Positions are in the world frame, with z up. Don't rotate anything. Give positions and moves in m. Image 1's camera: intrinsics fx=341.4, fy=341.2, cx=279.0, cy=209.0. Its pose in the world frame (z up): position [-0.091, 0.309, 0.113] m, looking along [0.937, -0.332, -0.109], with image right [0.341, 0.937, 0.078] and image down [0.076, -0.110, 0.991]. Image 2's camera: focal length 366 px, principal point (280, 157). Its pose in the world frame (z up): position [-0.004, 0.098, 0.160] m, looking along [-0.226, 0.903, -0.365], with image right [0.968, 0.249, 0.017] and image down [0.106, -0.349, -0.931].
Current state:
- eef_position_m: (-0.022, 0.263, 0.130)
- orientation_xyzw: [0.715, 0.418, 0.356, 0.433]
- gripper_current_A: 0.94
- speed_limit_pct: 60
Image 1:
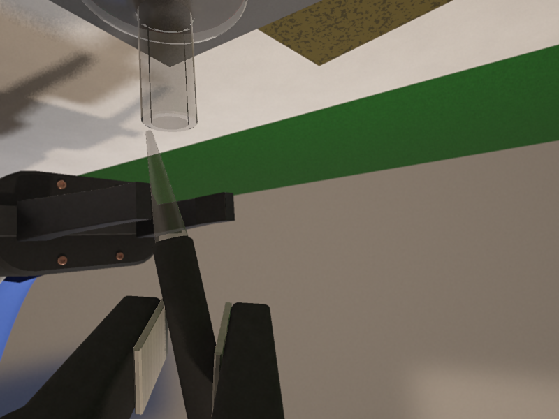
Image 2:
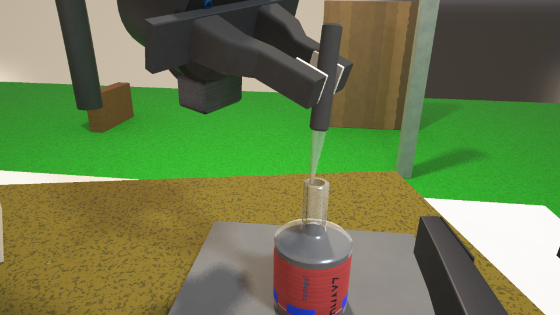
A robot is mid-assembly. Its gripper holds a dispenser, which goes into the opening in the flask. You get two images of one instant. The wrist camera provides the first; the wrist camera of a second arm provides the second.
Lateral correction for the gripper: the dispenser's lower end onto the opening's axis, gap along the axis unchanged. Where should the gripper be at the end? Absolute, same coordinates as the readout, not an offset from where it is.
(-0.020, 0.268, 0.130)

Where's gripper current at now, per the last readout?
0.94 A

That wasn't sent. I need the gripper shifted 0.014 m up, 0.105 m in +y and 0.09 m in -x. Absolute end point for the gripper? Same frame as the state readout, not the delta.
(-0.112, 0.368, 0.144)
